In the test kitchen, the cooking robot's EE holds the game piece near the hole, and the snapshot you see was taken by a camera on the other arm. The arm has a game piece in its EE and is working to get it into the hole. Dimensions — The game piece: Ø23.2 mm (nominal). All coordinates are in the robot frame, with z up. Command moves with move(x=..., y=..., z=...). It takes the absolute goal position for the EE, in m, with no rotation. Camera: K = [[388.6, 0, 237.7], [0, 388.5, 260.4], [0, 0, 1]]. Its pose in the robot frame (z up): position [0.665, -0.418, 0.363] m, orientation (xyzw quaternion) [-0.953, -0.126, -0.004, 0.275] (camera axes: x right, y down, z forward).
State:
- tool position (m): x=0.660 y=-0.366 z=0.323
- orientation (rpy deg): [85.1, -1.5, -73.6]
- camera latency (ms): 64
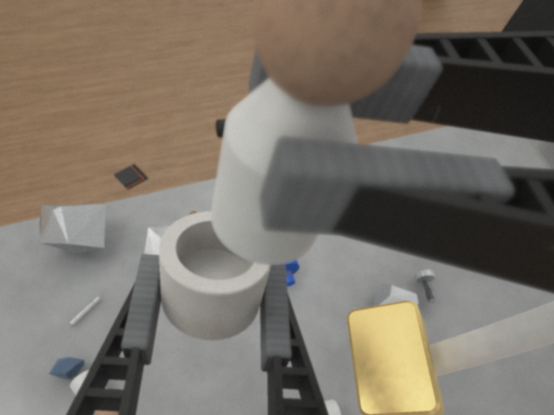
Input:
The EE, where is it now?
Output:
x=0.660 y=-0.366 z=0.323
